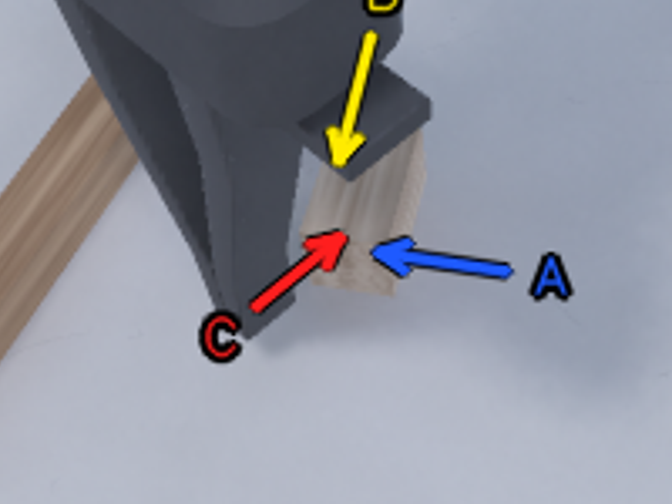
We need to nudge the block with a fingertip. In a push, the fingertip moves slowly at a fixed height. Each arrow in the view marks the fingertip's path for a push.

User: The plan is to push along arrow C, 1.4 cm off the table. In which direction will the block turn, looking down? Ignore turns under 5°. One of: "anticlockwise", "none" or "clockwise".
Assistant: none
